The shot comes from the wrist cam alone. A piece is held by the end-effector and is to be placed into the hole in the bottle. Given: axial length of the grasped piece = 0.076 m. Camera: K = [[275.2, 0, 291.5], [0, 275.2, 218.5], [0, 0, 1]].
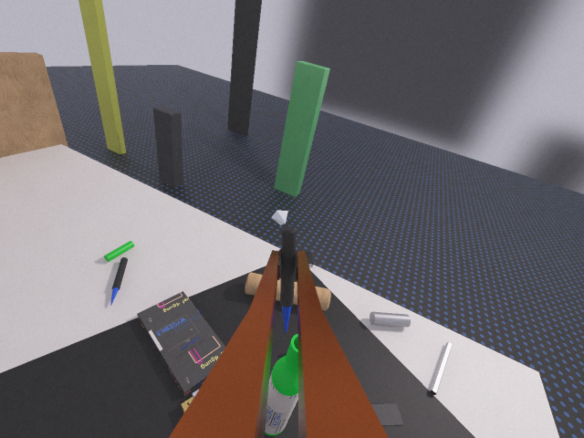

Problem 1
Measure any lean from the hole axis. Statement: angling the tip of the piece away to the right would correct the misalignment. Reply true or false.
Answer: false
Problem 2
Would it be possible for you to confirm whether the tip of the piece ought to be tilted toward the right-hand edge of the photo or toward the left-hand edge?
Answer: It ought to be tilted toward the left-hand edge.
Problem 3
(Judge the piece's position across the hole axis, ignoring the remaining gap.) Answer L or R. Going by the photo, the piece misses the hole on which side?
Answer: L
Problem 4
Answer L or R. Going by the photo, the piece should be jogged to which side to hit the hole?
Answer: R
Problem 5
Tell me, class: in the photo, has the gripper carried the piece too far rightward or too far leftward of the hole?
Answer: It has carried it too far leftward.
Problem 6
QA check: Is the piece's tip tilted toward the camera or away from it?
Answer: The tip is tilted 11° toward the camera.
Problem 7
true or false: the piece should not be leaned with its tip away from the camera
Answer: false
